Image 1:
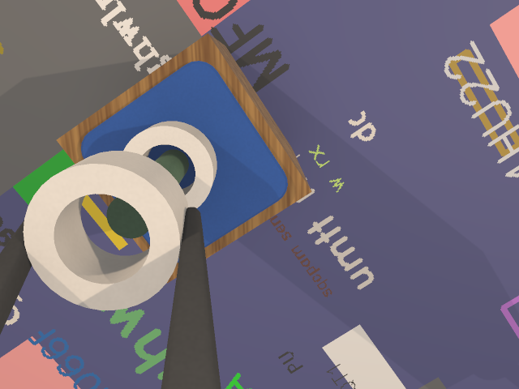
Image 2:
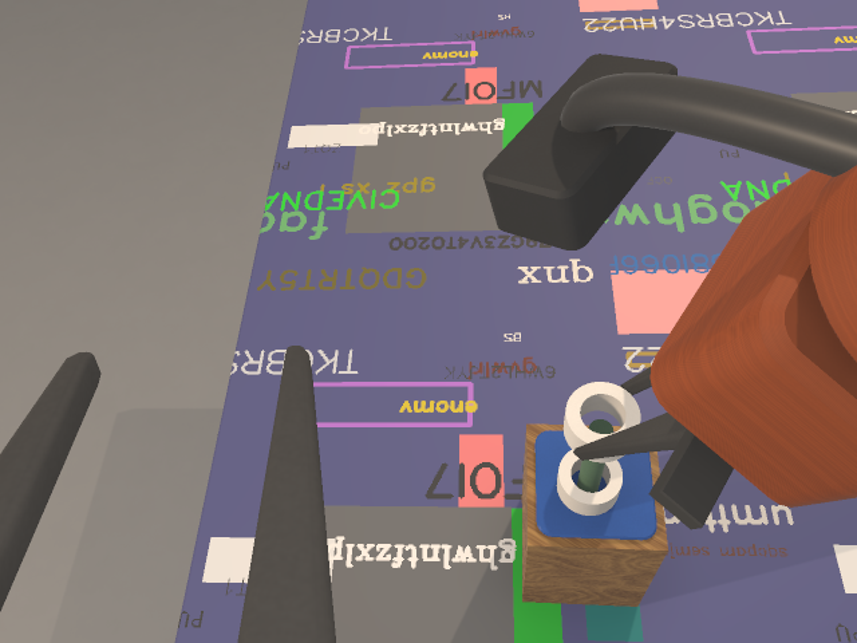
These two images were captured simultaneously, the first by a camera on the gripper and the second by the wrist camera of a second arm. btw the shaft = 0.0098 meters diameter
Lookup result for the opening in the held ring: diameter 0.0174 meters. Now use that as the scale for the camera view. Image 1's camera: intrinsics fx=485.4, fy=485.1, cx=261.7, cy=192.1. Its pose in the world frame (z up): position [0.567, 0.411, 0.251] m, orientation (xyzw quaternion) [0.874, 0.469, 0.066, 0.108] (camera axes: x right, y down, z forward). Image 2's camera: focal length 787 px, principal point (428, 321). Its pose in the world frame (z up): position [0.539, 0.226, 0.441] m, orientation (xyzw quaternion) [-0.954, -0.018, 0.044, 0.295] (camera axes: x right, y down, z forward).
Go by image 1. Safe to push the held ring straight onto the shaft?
Yes. It's lined up and straight, so guide it straight on.
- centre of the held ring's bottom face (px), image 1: (122, 217)
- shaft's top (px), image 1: (129, 216)
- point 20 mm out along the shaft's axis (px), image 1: (100, 251)
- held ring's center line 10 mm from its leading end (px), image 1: (108, 232)
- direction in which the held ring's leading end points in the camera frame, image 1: [-0.01, -0.25, 0.97]
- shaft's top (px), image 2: (601, 430)
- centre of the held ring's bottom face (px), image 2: (599, 430)
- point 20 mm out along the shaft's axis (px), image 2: (606, 406)
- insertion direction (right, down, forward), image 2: [0.07, 0.56, 0.82]
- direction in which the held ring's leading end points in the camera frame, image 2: [0.07, 0.56, 0.82]
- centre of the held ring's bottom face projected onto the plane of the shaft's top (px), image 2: (598, 431)
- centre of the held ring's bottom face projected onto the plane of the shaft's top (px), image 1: (124, 215)
